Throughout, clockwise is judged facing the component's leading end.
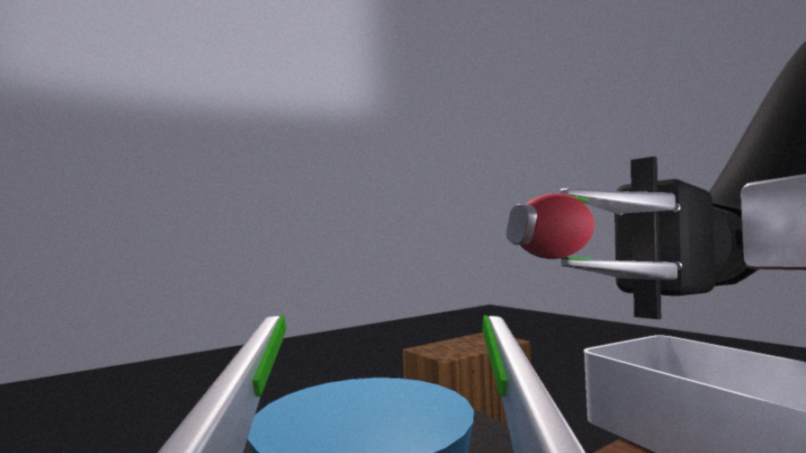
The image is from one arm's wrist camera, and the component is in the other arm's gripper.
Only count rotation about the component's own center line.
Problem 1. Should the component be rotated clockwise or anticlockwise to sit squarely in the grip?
anticlockwise
